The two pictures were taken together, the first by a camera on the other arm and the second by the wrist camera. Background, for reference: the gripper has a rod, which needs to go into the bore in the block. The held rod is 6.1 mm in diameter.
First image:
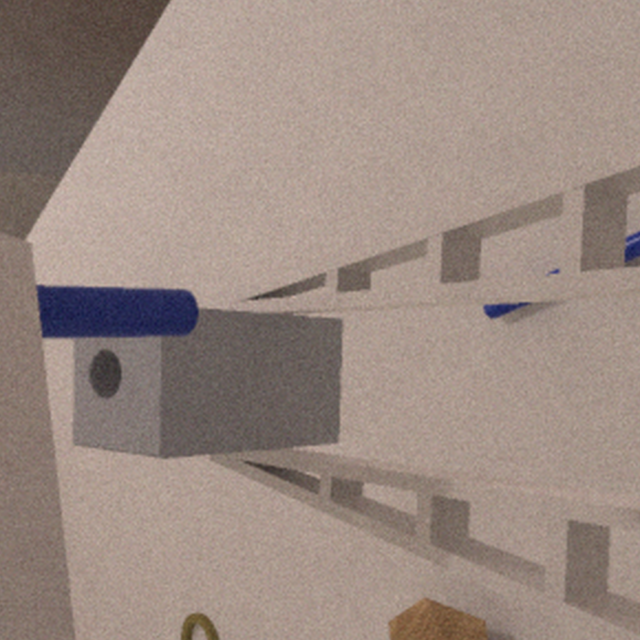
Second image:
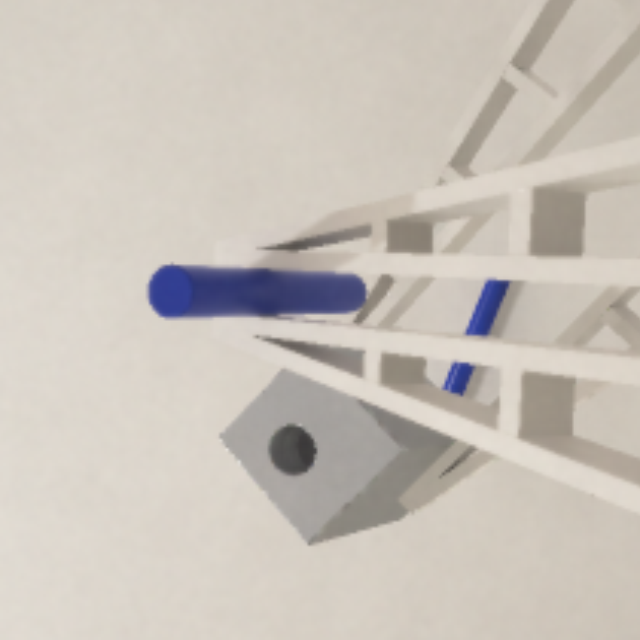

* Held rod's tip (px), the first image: [184, 312]
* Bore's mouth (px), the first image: [104, 374]
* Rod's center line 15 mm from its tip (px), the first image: [90, 312]
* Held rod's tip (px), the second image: [347, 292]
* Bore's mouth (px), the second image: [292, 450]
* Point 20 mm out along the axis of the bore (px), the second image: [235, 456]
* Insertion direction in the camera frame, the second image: [0.58, 0.07, 0.81]
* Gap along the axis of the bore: 7.8 mm
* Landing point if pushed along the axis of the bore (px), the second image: [366, 296]
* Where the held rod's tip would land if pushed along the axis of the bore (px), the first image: [225, 315]
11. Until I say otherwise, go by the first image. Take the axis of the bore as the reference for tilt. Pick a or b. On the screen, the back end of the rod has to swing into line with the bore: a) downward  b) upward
b
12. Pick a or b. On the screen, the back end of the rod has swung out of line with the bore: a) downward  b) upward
a
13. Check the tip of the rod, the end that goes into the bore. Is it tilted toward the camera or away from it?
Toward the camera
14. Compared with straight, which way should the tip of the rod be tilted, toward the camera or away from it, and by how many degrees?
Away from the camera, 3°
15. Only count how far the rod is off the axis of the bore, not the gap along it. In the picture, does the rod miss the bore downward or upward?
It misses upward in the picture.
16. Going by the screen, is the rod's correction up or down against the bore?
The correction is down on the screen.
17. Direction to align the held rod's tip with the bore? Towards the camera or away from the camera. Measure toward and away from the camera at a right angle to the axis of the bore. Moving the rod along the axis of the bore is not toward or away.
Away
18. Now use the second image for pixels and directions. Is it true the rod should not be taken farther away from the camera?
No
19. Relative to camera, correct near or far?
Far
